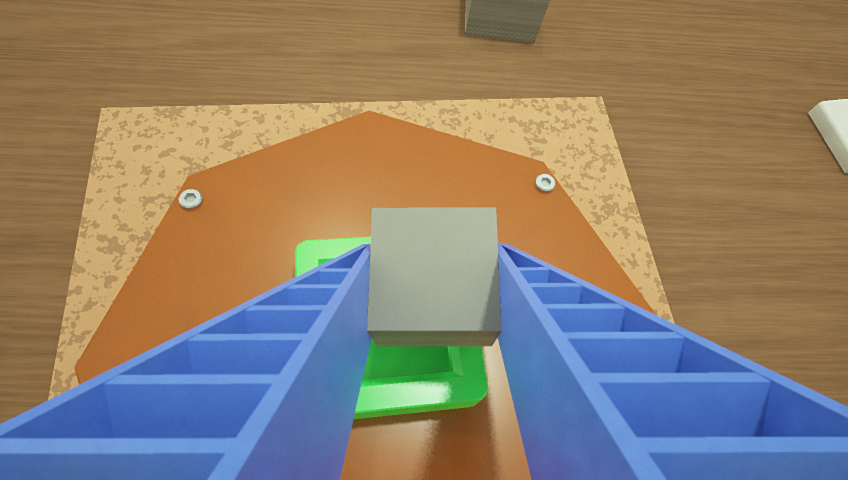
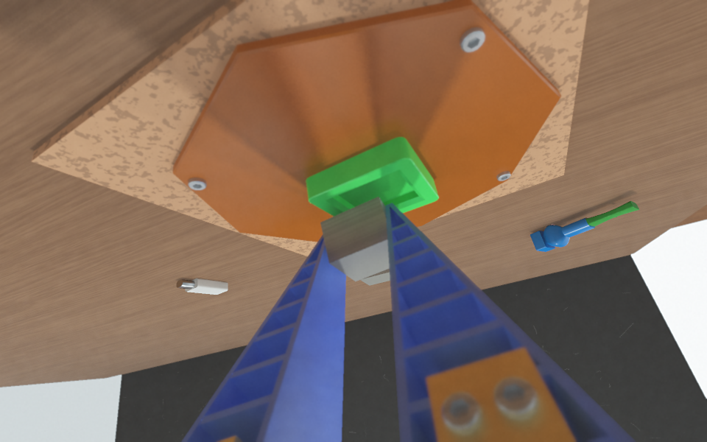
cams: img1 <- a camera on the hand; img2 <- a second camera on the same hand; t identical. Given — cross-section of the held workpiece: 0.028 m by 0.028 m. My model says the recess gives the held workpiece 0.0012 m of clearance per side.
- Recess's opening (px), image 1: [388, 315]
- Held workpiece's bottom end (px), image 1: [434, 290]
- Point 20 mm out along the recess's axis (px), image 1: [390, 287]
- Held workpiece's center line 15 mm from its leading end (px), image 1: [434, 273]
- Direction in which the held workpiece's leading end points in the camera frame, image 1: [0.01, 0.33, 0.94]
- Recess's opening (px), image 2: [377, 200]
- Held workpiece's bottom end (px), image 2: [360, 222]
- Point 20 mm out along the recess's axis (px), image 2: [387, 241]
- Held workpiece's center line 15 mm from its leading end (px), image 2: [369, 251]
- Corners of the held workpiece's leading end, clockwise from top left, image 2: [320, 222], [378, 196], [397, 223], [346, 244]
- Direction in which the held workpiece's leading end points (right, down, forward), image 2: [-0.23, -0.82, 0.52]
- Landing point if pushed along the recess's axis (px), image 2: [358, 211]
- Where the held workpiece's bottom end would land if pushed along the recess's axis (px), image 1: [431, 298]
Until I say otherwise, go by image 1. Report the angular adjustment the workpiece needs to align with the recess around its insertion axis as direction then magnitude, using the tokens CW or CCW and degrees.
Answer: CCW 6
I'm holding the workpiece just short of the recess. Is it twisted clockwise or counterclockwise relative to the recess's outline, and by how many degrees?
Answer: Clockwise, 6 degrees.
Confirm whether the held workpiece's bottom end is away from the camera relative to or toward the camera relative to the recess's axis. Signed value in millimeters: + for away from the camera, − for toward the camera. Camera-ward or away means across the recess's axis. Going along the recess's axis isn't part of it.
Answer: +7.0
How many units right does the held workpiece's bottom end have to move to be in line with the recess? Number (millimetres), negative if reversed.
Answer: -10.1
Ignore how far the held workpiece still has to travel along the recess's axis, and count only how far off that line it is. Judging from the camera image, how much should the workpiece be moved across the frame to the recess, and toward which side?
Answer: 10.1 mm toward the left
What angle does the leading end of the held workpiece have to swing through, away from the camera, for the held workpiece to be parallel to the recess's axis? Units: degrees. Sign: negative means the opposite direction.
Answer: -7
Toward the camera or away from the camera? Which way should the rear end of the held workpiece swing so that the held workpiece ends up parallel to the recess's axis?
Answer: Away
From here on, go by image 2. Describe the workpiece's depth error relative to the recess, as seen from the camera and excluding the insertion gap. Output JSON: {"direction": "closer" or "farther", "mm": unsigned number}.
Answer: {"direction": "farther", "mm": 7.7}
